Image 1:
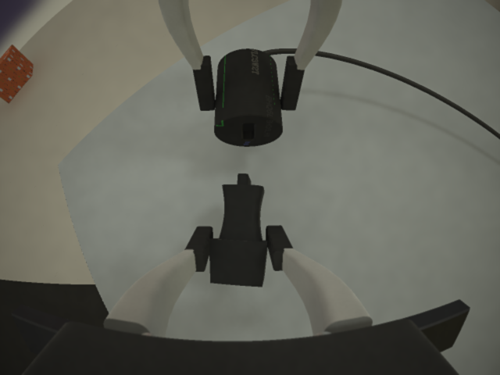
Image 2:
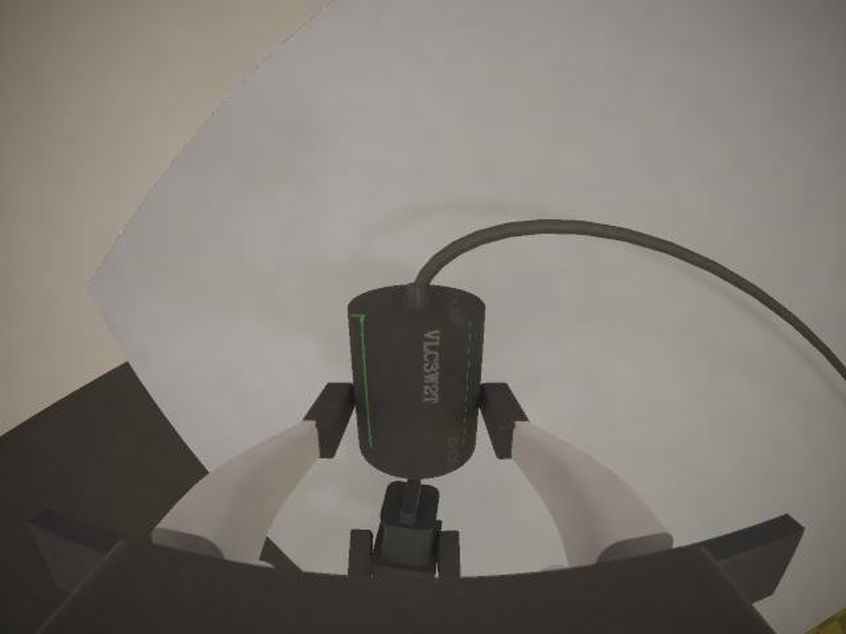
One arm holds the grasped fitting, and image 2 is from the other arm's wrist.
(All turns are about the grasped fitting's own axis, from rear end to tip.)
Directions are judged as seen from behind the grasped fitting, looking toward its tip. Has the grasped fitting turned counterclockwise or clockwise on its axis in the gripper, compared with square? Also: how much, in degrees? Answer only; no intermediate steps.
counterclockwise, 7 degrees

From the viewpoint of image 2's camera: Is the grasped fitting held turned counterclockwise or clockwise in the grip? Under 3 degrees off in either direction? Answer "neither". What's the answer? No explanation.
clockwise

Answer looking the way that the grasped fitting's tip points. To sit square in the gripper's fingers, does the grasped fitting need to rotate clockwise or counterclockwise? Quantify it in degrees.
clockwise, 7 degrees
